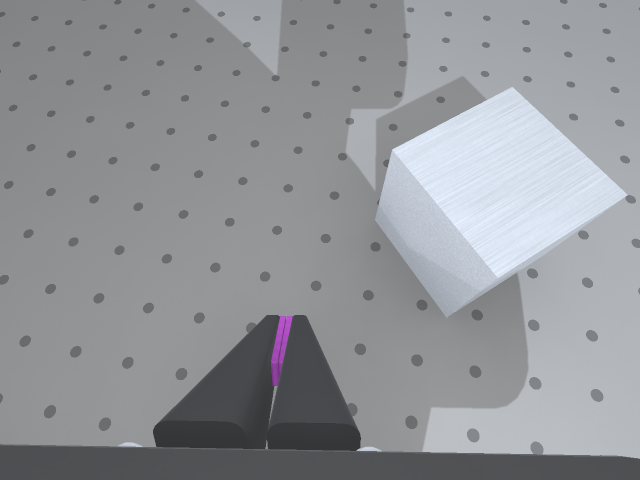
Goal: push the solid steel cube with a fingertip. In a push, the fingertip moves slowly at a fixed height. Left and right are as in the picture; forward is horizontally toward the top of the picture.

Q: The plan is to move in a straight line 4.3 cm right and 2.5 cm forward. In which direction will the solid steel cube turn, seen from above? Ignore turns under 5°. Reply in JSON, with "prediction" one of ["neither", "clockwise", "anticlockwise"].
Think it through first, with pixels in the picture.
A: The push goes from (286, 326) to (437, 241).
In the picture, it goes mostly right.
The center of mass is at (477, 209). Projected to the push's height, it's at (470, 218).
The push's line passes through the center of mass.
Pushing right, through the center of mass, slides it with almost no turn.
Answer: {"prediction": "neither"}
